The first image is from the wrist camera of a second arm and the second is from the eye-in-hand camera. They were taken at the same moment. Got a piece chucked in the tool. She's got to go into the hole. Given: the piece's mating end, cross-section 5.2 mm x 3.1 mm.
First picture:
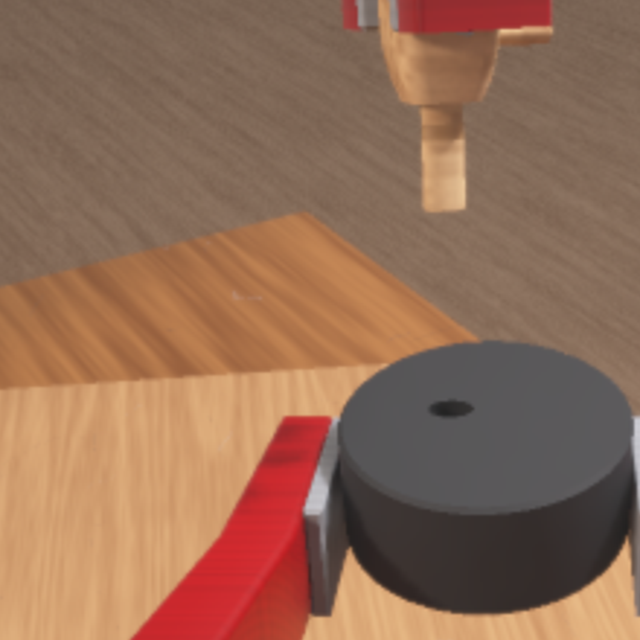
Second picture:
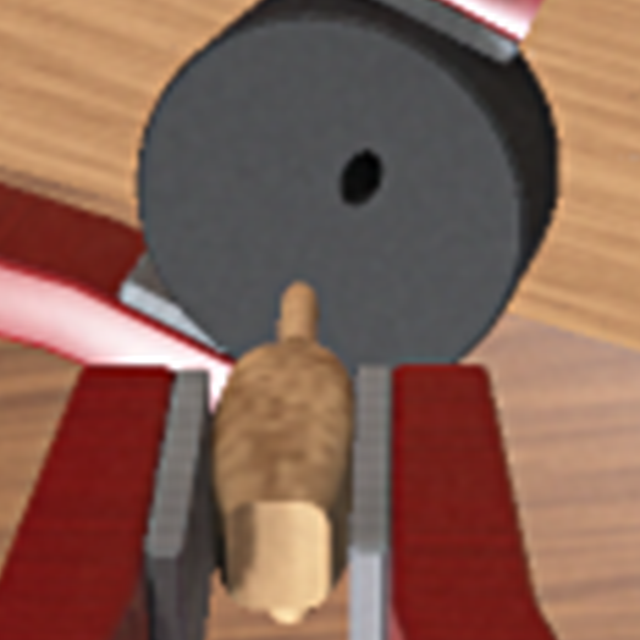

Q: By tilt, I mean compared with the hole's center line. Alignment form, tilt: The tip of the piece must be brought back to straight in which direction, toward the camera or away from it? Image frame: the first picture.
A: The tip must be brought back 15.9° away from the camera.
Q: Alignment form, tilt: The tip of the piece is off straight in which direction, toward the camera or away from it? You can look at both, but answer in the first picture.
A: The tip is off straight by 15.9° toward the camera.
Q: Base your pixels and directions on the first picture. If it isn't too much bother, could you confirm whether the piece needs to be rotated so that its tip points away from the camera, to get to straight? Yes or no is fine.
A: Yes
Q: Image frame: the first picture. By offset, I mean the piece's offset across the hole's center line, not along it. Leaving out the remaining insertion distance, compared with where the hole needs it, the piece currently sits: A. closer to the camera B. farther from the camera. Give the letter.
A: B
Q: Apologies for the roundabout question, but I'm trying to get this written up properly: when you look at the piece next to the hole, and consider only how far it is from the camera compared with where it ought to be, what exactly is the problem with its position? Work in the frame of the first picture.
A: It's too far from the camera
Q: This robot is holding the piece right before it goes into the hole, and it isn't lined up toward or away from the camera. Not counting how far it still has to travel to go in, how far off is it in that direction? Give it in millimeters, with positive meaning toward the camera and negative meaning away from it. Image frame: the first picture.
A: -3.0 mm
